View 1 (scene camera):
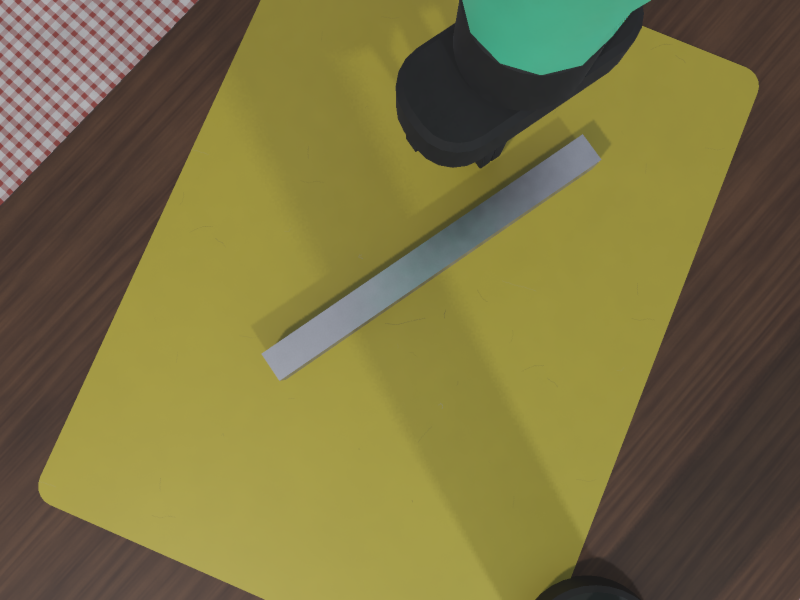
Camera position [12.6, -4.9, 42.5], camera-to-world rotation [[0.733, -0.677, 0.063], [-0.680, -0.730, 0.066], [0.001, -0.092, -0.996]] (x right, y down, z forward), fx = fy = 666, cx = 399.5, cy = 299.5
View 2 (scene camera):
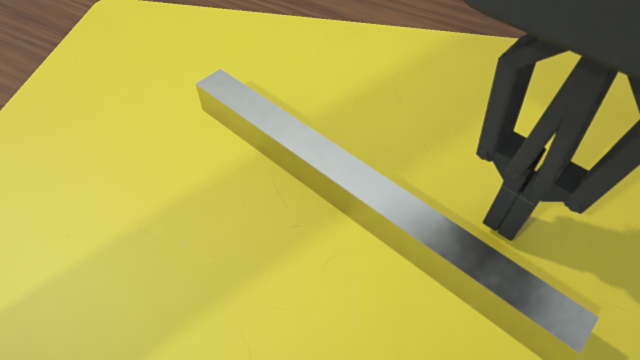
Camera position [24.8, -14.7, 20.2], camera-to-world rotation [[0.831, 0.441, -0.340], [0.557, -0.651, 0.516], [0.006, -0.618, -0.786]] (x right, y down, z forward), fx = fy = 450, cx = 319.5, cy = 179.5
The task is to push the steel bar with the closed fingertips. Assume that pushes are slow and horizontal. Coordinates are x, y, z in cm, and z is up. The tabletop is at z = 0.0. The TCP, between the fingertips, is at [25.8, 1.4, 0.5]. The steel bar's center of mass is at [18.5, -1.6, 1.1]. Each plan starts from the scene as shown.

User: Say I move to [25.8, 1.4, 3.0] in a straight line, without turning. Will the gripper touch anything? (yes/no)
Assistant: no

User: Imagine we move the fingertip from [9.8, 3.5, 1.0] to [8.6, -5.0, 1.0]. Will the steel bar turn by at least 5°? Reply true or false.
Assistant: true

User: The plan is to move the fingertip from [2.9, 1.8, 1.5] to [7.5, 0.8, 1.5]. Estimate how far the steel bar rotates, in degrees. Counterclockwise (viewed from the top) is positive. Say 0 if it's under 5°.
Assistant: 0

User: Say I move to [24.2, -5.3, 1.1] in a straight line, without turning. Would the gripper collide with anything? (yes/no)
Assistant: yes

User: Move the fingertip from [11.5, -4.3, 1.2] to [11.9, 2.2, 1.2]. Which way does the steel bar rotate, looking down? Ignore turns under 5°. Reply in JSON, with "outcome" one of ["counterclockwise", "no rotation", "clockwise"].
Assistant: {"outcome": "clockwise"}

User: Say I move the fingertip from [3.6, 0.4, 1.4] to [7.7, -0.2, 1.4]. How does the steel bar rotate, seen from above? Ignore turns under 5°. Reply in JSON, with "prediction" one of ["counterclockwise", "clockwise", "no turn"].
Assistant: {"prediction": "no turn"}

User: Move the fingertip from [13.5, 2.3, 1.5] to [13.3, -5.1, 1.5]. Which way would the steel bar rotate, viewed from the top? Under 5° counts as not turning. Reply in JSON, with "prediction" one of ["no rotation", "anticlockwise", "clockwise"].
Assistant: {"prediction": "anticlockwise"}

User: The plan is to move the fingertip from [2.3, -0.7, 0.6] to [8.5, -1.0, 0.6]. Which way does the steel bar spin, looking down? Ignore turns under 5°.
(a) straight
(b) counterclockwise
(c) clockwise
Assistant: a

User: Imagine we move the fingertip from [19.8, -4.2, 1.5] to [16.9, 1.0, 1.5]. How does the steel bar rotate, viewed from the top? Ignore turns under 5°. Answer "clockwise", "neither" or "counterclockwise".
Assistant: neither
